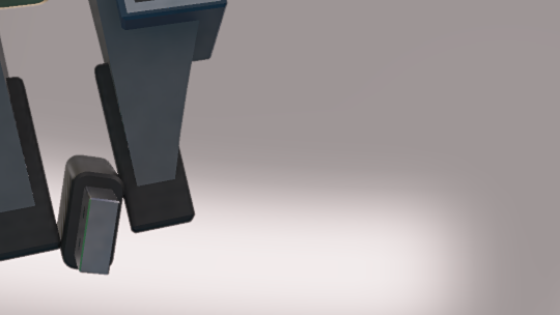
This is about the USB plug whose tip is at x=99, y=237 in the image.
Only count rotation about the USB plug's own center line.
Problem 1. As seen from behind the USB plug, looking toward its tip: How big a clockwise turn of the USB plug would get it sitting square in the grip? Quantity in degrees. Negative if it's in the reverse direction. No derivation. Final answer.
+20
